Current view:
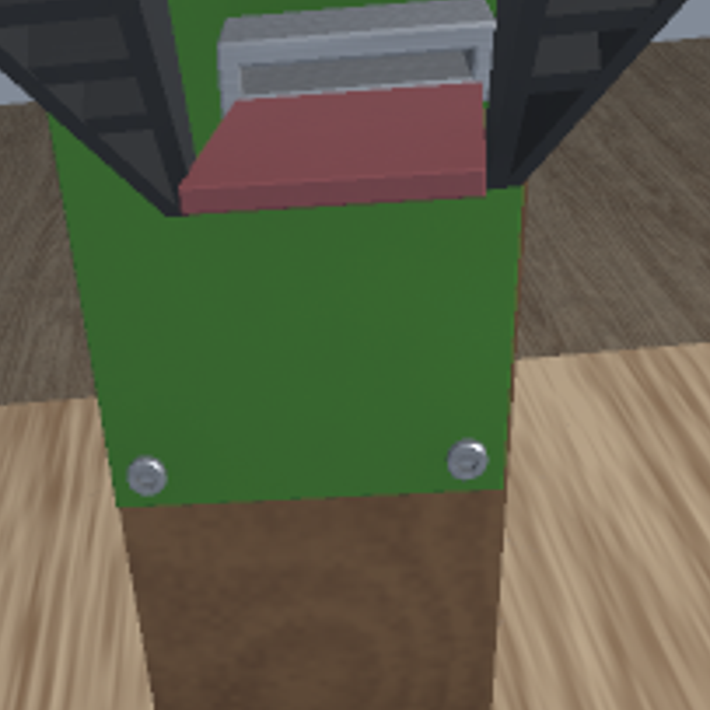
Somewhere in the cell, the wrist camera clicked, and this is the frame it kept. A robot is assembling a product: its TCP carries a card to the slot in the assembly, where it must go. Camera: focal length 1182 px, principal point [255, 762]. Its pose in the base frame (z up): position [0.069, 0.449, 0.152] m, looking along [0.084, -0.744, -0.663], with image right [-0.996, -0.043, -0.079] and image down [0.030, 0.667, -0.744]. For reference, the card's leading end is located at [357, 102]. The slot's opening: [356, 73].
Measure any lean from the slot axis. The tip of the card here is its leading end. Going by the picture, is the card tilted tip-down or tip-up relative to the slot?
tip-down

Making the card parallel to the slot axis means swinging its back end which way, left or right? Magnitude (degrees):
5° right

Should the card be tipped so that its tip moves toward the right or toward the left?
Its tip should move toward the left.

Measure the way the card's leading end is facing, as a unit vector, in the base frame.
[-0.09, -1.00, -0.03]

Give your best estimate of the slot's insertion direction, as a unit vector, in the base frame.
[0.00, -1.00, 0.00]
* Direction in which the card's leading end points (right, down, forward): [0.13, -0.64, 0.76]
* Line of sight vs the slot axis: 12°

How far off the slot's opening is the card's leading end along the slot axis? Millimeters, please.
Unclear from nearly end-on: probably 3 to 18 mm. A look from the side would help.
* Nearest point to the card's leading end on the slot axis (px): [358, 102]
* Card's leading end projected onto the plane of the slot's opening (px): [355, 73]
